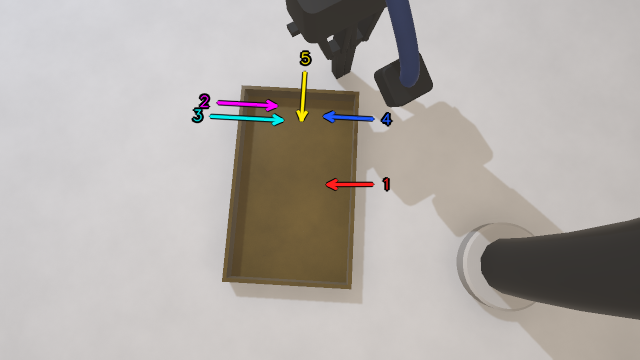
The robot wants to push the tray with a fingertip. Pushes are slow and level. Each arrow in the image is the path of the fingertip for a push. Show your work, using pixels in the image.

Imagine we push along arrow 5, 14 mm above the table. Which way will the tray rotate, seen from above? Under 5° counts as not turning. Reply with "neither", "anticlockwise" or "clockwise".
Center of mass: (294, 184)
Path: (304, 72) to (301, 119)
Looking along the push, its line passes 3 mm left of the center of mass.
That leaves almost no lever to turn it.
Answer: neither
